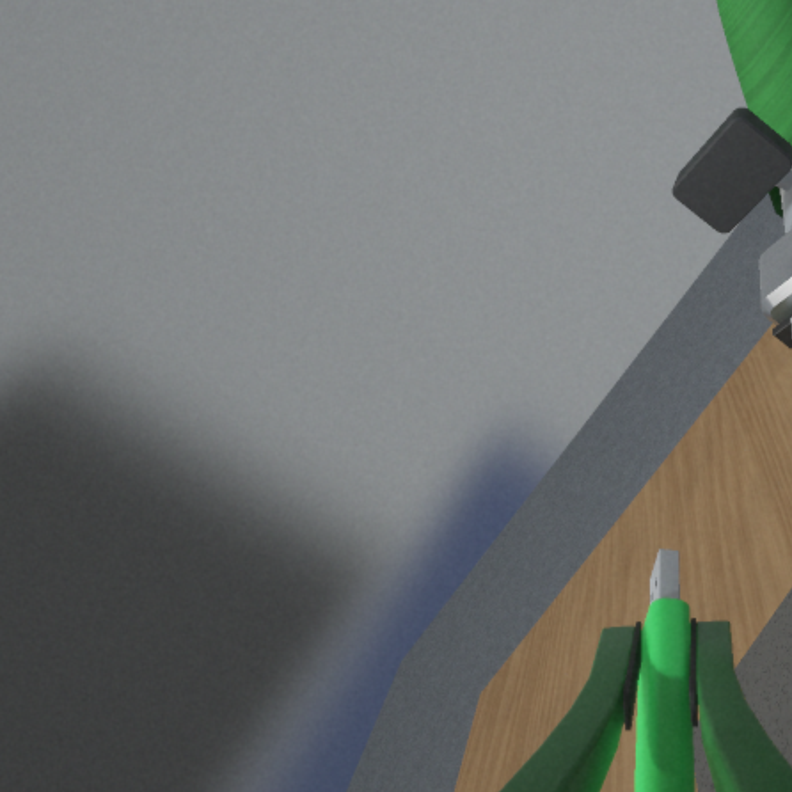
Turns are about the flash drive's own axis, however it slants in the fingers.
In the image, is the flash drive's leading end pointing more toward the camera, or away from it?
away
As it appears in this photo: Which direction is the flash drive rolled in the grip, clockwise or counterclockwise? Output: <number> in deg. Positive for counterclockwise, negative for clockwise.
-16
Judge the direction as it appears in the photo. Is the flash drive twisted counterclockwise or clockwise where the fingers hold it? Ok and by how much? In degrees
clockwise, 16°
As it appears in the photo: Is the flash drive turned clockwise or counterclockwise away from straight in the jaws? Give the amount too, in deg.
clockwise, 16°
